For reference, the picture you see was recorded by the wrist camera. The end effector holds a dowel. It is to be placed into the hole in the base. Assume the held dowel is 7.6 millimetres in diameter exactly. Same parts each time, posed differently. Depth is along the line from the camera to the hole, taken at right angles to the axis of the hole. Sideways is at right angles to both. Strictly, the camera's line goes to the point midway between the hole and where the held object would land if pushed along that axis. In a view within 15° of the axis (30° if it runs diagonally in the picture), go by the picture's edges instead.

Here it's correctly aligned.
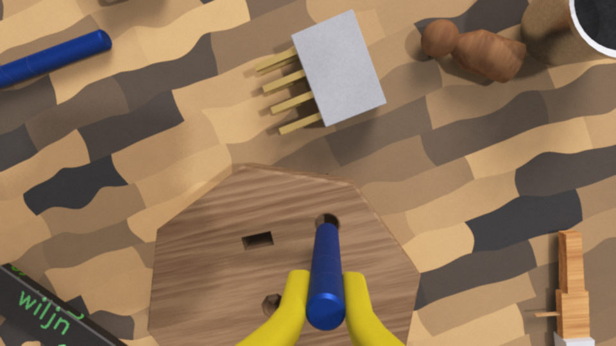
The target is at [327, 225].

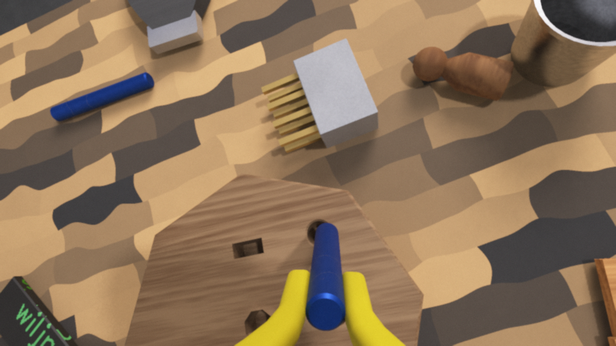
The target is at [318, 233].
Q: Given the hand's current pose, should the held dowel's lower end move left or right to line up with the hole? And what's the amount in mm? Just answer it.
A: 3 mm left

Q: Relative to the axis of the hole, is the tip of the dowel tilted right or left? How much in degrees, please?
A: 7 degrees left

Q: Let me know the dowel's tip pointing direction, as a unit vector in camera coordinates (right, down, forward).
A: [0.07, -0.12, 0.99]

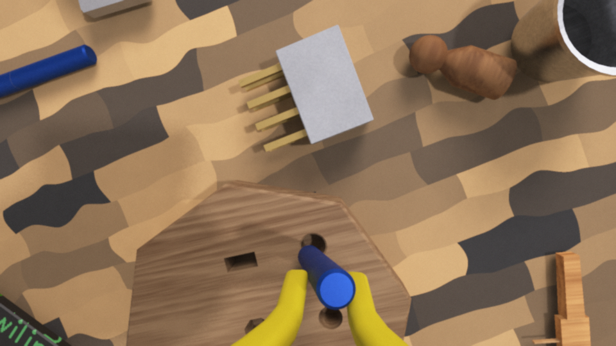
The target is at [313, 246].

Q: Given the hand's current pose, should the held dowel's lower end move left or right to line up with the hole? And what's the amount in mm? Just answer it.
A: 1 mm right

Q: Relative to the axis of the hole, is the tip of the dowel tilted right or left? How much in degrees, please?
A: 7 degrees left

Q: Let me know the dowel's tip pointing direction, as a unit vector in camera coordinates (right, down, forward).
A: [-0.08, 0.11, 0.99]

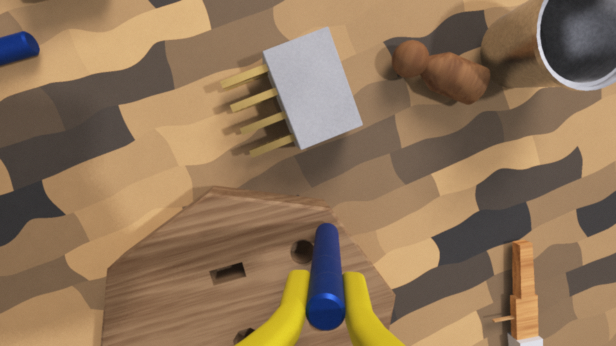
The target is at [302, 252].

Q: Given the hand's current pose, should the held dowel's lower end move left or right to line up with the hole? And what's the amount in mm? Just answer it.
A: 10 mm left

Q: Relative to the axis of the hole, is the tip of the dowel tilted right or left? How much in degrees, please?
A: 9 degrees right

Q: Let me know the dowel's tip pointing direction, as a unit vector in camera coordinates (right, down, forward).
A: [0.07, -0.12, 0.99]

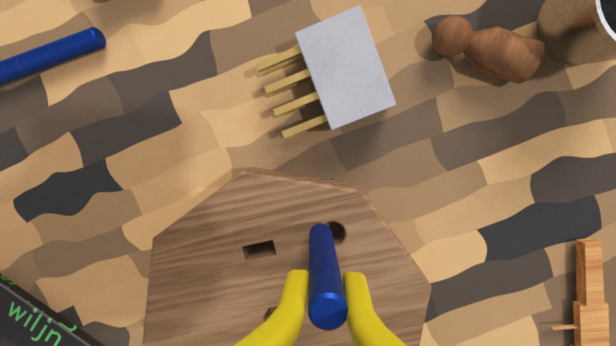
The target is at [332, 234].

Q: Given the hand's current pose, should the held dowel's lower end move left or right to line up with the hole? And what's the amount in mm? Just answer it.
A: 4 mm right

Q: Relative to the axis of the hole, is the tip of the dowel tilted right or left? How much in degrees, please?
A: 3 degrees left

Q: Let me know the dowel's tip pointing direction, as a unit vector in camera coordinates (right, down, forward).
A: [0.02, -0.12, 0.99]

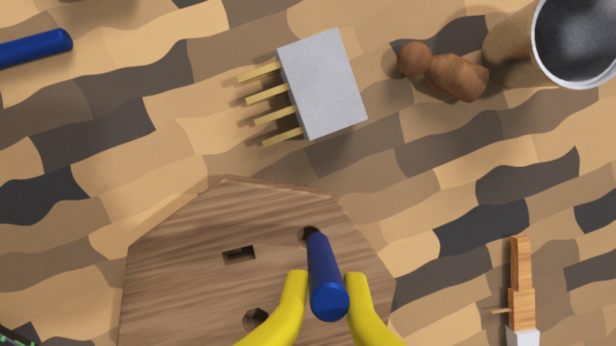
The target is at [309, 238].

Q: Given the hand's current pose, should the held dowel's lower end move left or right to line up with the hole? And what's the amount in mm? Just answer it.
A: 2 mm left

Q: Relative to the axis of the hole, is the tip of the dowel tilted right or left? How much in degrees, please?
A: 3 degrees right

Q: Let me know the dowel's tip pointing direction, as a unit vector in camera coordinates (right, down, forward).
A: [-0.01, -0.03, 1.00]

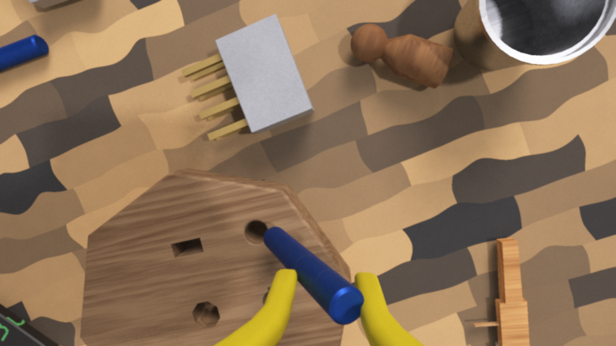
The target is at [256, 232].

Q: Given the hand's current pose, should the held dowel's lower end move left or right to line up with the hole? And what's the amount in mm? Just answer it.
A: 8 mm left

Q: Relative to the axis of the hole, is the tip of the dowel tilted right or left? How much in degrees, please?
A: 25 degrees left

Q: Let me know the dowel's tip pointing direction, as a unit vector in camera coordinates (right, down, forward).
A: [-0.35, -0.09, 0.93]

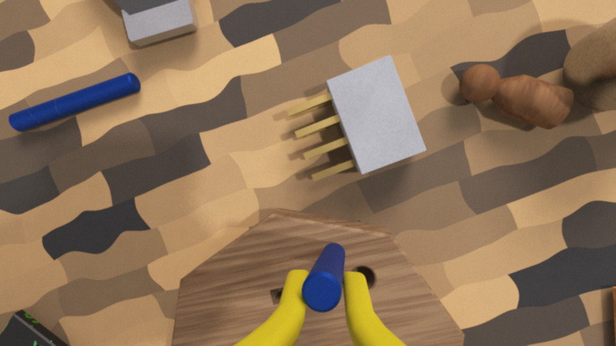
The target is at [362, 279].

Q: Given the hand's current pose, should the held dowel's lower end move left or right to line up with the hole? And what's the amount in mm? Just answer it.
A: 9 mm right

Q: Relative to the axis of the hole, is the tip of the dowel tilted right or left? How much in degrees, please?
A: 1 degree right

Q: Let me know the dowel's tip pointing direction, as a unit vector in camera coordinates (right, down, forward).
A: [0.13, 0.08, 0.99]
